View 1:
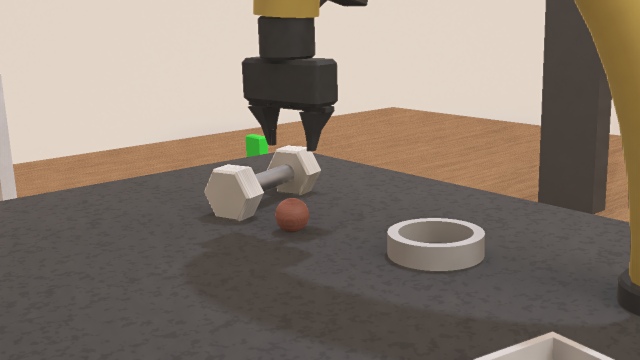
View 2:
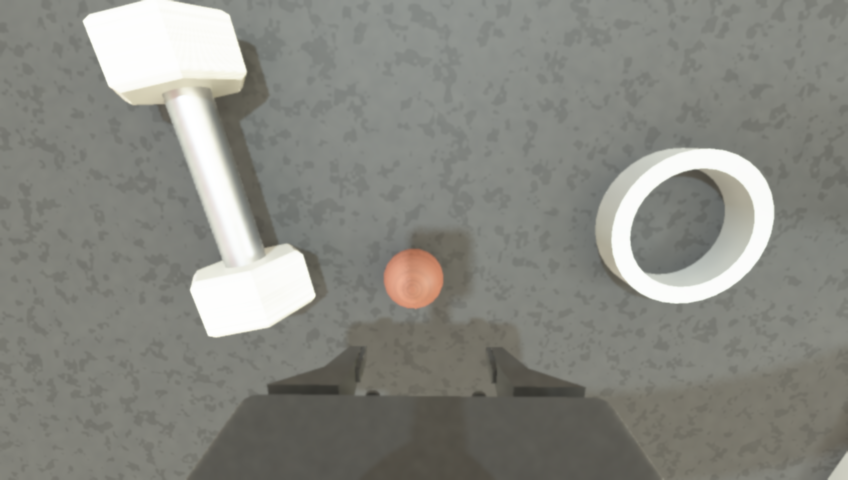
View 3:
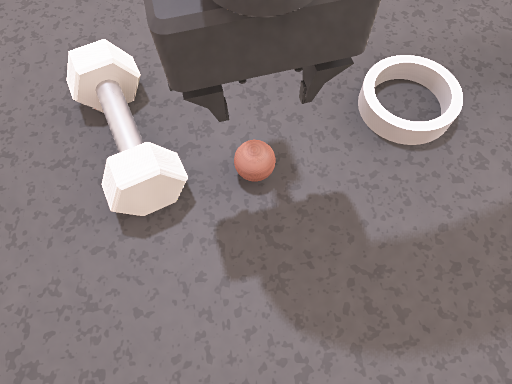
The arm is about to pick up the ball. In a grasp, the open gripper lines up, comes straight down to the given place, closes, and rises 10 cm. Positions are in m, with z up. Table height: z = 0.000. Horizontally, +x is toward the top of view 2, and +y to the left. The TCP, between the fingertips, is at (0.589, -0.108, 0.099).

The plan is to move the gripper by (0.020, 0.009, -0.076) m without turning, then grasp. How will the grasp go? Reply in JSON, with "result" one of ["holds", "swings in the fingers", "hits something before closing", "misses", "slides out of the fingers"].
{"result": "slides out of the fingers"}

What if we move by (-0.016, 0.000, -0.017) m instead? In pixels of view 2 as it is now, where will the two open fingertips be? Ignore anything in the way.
(373, 361) and (479, 362)

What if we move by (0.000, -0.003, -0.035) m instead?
(383, 317) and (481, 318)
